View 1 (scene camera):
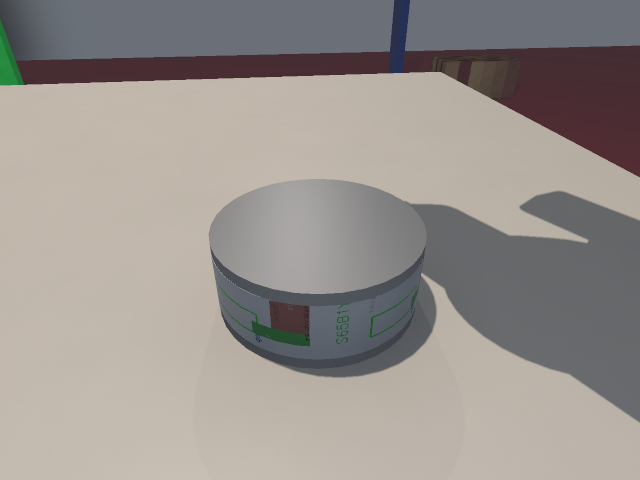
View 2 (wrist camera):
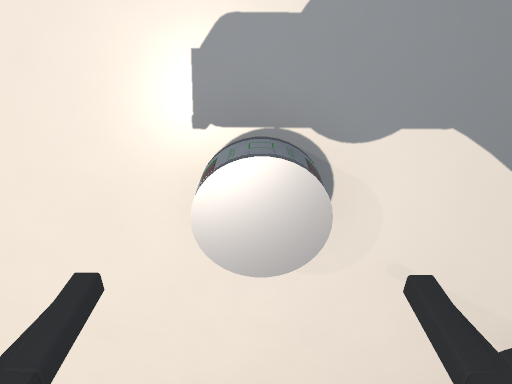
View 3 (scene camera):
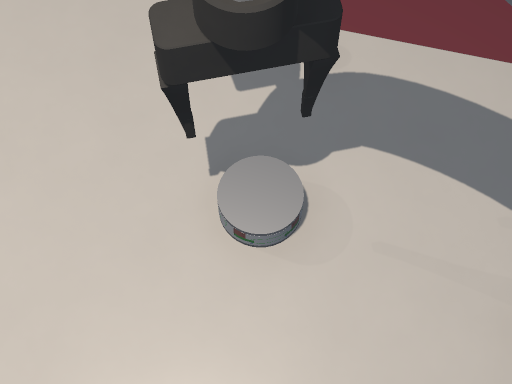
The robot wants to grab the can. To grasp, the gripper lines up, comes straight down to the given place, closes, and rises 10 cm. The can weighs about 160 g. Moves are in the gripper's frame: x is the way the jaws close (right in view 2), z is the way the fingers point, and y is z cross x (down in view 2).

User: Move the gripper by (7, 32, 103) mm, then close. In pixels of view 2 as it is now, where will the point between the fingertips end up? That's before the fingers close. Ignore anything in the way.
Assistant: (264, 208)

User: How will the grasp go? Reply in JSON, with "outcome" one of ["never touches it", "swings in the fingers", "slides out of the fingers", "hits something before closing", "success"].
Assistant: {"outcome": "success"}
